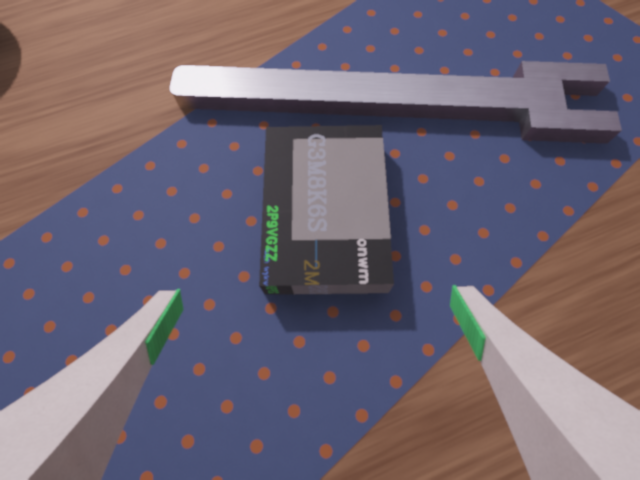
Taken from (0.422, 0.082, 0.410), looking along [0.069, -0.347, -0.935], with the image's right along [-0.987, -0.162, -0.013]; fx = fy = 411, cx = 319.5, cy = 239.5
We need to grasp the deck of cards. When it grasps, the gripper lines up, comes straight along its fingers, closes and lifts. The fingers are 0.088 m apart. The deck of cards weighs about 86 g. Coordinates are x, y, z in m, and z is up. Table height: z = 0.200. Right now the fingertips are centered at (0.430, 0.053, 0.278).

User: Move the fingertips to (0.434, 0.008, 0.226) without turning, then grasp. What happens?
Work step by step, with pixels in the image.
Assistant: Open fingertips: (236, 230) and (417, 228)
Their height above the table: 0.026 m
Way in: clear.
Between the pads: nothing. They close 0.007 m short of it.
Answer: The fingers miss it, and close on air.

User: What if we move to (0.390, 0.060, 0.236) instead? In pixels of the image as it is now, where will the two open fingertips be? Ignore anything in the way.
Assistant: (305, 353) and (521, 350)

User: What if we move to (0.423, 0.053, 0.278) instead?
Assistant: (203, 302) and (473, 299)
